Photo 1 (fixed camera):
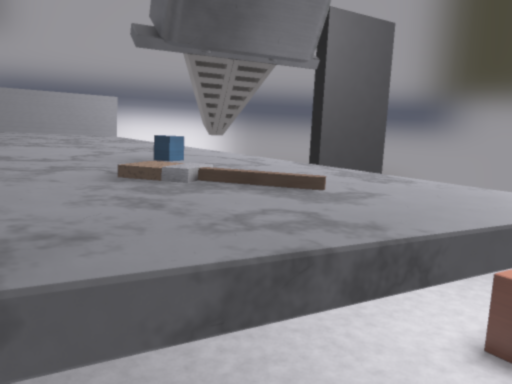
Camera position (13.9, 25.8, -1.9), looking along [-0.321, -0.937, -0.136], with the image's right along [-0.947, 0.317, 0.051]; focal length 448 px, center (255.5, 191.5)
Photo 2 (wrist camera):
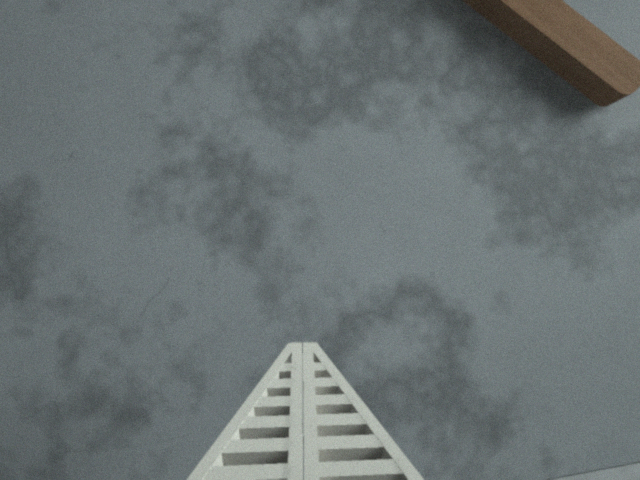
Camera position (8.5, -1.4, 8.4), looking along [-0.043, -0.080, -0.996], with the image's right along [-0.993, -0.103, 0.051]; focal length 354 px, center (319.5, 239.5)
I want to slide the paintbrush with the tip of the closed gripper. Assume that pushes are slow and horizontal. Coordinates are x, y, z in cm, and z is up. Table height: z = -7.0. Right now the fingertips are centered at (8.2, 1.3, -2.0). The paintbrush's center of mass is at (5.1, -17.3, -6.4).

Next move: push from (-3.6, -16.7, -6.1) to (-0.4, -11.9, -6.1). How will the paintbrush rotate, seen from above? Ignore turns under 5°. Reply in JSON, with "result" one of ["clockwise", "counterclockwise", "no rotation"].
{"result": "clockwise"}
